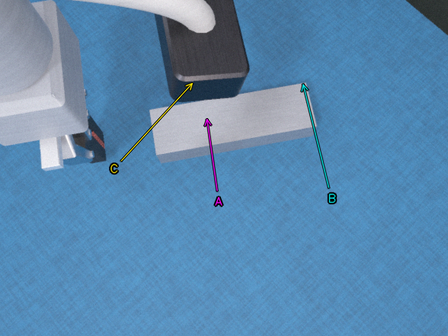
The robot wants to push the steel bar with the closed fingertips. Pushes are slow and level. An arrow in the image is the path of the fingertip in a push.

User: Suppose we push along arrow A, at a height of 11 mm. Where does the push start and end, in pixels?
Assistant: From (217, 190) to (207, 119)

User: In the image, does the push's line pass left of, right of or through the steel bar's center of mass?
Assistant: Left of it

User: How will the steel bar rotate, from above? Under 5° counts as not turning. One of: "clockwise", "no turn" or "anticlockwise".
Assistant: clockwise
